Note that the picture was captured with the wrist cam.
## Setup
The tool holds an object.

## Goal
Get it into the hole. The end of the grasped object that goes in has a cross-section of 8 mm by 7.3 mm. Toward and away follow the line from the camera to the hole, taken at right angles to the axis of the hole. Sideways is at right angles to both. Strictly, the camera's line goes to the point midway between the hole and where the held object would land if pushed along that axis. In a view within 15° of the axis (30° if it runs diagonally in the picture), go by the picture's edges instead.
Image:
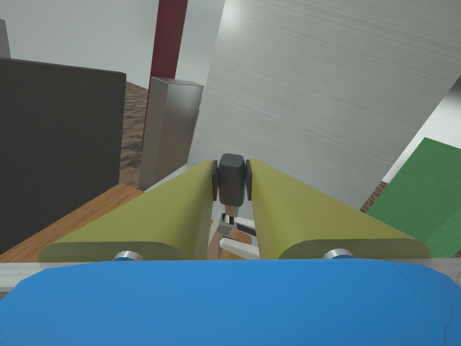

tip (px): (232, 210)
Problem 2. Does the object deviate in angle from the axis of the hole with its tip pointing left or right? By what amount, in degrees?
right, 16°
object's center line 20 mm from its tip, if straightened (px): (244, 188)
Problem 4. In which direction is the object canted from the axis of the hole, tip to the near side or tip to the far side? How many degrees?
far side, 11°
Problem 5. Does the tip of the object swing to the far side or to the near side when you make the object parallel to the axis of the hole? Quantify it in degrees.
near side, 11°
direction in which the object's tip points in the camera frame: [0.01, 0.71, 0.71]
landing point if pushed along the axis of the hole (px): (226, 221)
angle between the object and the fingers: 71°
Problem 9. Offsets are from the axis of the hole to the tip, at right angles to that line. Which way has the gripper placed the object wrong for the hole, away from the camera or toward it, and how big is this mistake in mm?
Toward the camera, 3.2 mm.
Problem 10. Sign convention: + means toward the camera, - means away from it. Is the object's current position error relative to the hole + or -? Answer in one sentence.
The error is +.
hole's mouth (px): (228, 218)
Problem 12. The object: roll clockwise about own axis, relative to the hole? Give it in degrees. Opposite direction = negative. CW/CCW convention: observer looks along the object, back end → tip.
+14
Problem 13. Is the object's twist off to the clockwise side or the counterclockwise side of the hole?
clockwise
